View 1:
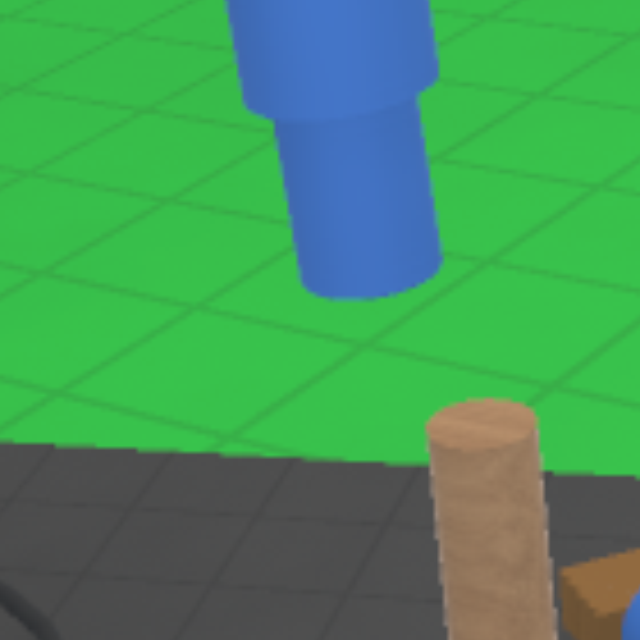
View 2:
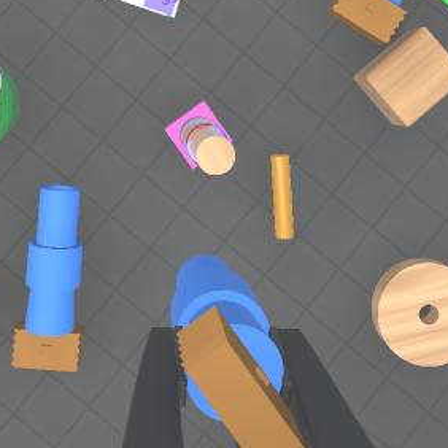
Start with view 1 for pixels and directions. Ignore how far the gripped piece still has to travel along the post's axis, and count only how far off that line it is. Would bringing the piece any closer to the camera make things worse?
No
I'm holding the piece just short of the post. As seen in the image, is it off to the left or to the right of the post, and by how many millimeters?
To the left, 9.4 mm
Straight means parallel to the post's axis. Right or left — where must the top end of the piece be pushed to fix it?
It must be pushed to the right.
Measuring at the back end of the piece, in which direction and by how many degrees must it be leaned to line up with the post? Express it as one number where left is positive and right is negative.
-3°
